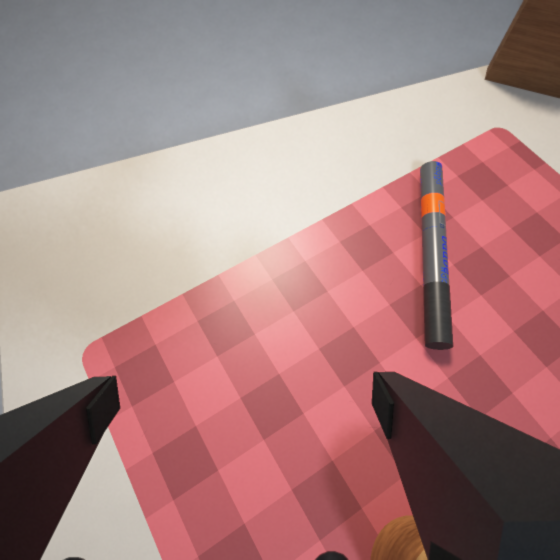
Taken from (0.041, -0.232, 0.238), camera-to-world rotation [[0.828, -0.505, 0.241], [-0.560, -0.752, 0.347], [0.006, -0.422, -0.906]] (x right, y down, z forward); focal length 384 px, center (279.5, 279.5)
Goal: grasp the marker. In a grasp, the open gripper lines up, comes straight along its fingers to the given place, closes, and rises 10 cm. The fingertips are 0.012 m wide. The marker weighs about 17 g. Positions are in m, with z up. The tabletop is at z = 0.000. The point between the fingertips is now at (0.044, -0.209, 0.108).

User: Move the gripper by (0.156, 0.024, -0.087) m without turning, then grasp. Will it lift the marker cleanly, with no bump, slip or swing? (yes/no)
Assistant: no

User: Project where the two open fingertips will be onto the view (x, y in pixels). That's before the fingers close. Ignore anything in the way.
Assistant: (376, 243) and (502, 242)

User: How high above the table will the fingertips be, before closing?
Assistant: 0.021 m

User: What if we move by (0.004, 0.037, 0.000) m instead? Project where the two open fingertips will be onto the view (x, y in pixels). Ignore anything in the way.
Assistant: (85, 298) and (314, 295)

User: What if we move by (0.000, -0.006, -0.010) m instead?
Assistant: (136, 412) and (375, 408)
